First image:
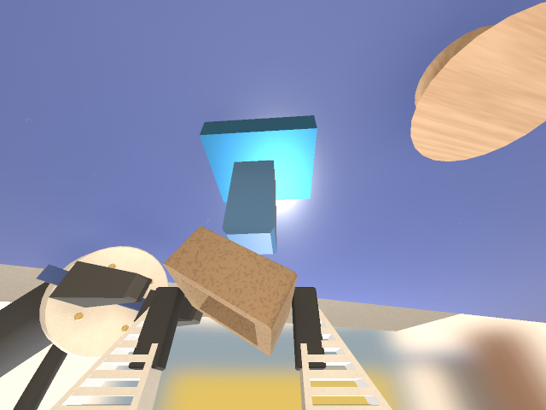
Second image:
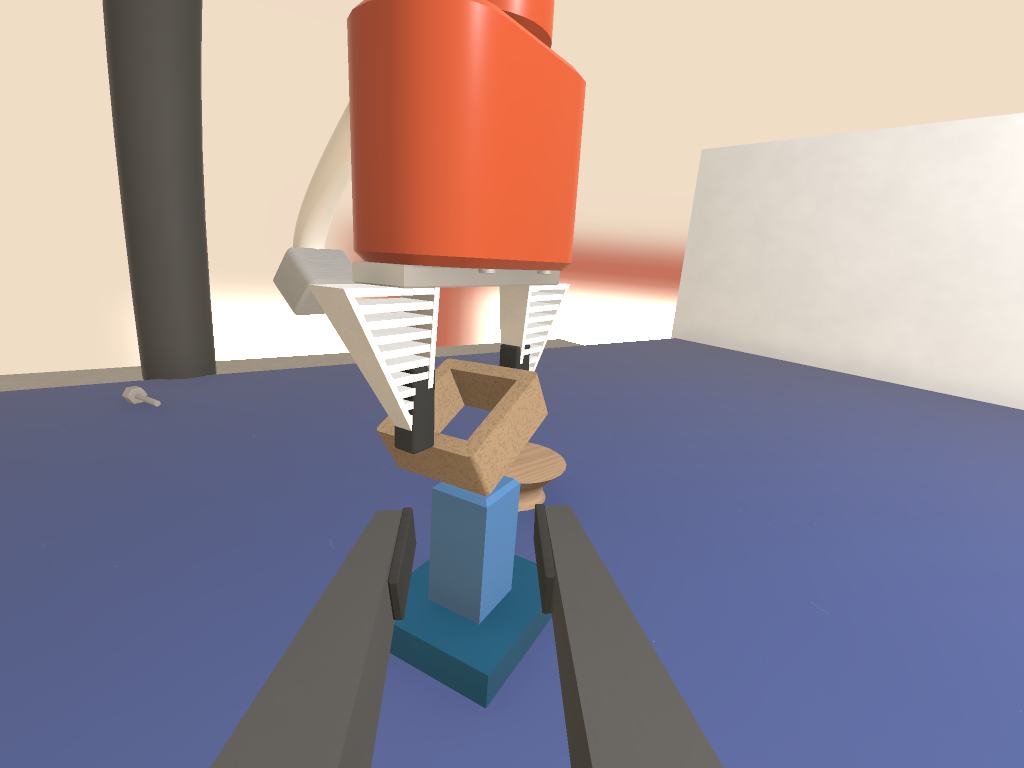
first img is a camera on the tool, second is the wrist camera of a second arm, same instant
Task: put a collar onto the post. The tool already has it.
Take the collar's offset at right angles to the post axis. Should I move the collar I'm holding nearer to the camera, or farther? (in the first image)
I should move it farther.
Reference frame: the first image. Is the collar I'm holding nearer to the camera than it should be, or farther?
It's nearer than it should be.
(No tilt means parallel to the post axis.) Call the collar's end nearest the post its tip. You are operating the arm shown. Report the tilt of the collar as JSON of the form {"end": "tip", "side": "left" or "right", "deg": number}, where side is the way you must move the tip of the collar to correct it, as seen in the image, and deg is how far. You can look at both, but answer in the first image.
{"end": "tip", "side": "left", "deg": 28}
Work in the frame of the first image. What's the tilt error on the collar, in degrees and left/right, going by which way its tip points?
28° right
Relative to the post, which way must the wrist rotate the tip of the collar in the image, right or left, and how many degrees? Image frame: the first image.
Left, 28 degrees
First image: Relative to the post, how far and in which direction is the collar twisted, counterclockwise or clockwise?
It's twisted 4° clockwise.
